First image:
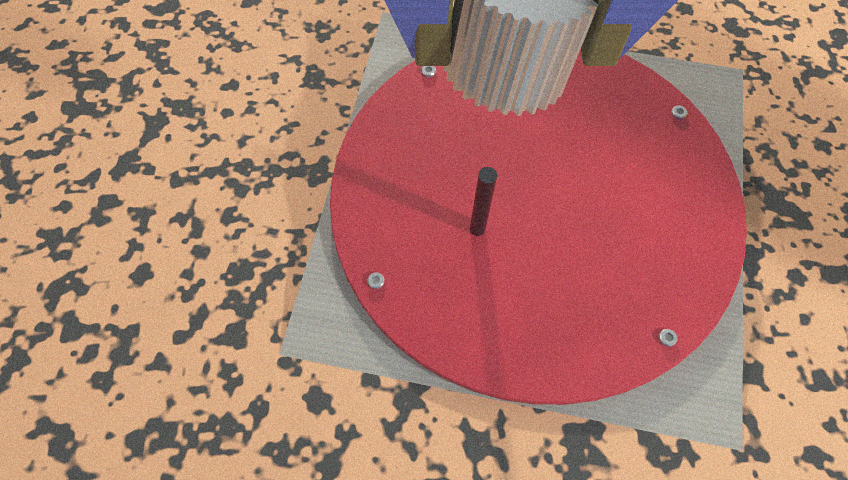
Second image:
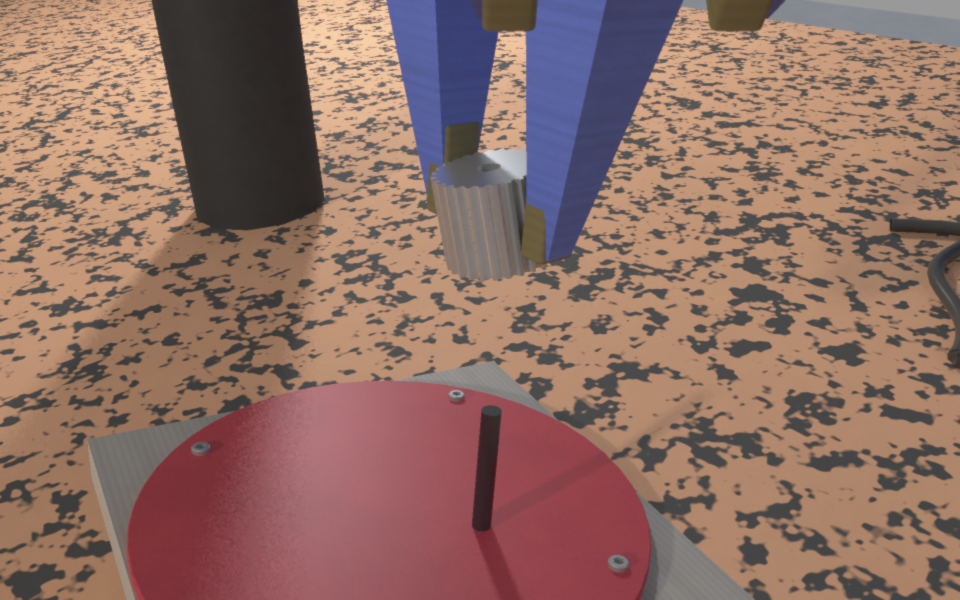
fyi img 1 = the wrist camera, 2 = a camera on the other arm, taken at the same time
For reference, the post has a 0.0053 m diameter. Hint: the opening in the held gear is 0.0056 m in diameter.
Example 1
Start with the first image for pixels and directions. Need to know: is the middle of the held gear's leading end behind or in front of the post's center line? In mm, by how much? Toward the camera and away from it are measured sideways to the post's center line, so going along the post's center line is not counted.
1.3 mm behind
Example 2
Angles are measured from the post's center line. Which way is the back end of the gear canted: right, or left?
It's canted right.
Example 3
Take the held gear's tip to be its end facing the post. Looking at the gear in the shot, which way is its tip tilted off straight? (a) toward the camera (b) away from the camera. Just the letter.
a
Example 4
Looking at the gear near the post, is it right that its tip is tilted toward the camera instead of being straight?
Yes
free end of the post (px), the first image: (487, 174)
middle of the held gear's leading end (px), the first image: (504, 71)
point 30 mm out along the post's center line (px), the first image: (500, 111)
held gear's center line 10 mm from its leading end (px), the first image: (515, 32)
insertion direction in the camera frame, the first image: [0.00, 0.40, 0.92]
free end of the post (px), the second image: (491, 410)
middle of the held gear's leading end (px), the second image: (502, 256)
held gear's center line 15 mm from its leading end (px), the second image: (493, 196)
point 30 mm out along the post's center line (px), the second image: (501, 303)
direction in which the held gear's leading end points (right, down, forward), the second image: [0.15, 0.89, 0.43]
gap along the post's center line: 42.7 mm
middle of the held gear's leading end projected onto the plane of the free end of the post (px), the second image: (488, 412)
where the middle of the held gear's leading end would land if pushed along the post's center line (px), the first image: (486, 170)
